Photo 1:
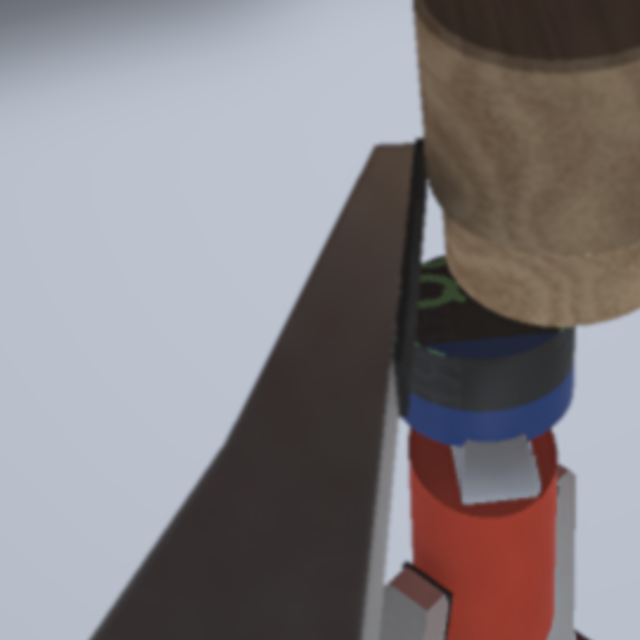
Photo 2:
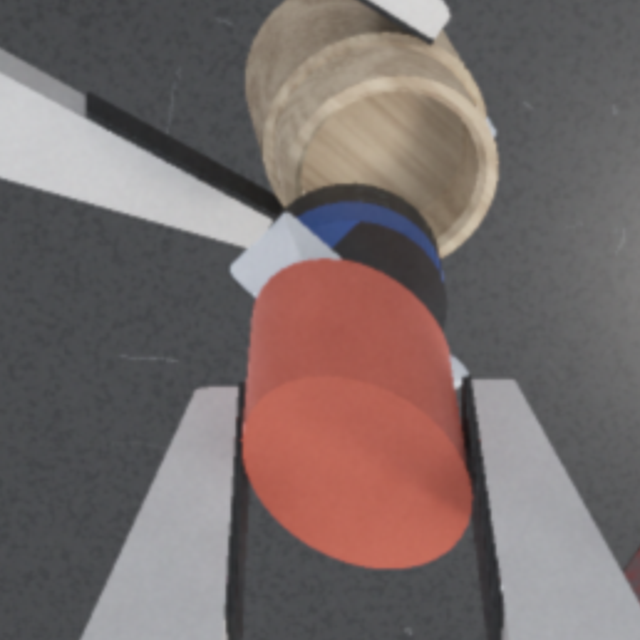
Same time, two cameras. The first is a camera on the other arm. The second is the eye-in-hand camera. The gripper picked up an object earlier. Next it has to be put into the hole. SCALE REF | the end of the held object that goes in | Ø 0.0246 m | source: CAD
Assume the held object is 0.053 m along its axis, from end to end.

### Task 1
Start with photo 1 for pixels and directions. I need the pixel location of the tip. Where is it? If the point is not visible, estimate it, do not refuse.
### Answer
x=480, y=301
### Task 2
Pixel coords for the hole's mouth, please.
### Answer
x=563, y=239
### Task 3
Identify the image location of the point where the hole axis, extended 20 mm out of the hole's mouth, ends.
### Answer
x=565, y=350
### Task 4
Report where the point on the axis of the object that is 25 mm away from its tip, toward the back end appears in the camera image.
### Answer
x=482, y=450
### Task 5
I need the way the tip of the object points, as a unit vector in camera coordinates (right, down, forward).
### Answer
[-0.01, -0.88, -0.47]
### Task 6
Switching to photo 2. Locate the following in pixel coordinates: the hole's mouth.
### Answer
x=391, y=178
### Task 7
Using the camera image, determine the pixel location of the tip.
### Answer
x=349, y=263
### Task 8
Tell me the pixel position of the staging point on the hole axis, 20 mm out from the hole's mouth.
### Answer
x=420, y=244
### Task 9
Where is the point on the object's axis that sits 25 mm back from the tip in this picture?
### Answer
x=352, y=350
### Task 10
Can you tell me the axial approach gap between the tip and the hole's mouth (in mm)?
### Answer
9
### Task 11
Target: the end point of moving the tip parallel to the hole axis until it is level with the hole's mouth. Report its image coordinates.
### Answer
x=338, y=233
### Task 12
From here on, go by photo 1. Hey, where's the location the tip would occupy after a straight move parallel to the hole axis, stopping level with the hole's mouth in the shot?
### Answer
x=477, y=249
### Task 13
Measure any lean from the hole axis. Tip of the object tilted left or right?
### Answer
Right
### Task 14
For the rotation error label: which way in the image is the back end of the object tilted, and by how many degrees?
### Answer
Left, 2°
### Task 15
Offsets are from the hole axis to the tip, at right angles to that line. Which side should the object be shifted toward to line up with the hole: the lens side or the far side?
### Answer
the far side
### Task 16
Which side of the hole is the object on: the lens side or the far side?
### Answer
the lens side
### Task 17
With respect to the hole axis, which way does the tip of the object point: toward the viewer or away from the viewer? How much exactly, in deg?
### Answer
9° away
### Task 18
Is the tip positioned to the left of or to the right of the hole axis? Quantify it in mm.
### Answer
11 mm left
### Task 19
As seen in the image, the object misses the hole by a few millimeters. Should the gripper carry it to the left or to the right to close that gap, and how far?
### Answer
To the right, 11 mm
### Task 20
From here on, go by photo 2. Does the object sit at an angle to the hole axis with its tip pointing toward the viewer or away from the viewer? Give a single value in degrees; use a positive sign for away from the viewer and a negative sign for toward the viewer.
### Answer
6
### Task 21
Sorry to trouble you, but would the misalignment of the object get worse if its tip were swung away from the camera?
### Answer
Yes
